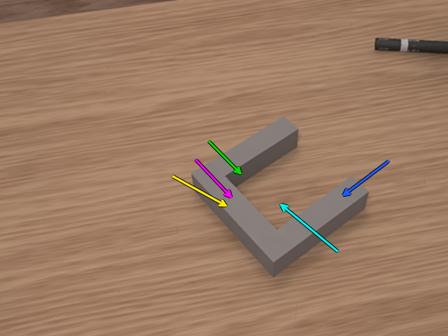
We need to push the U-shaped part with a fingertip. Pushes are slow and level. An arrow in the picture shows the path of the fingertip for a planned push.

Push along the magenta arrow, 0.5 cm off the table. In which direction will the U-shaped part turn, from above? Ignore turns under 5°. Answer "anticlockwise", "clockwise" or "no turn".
anticlockwise
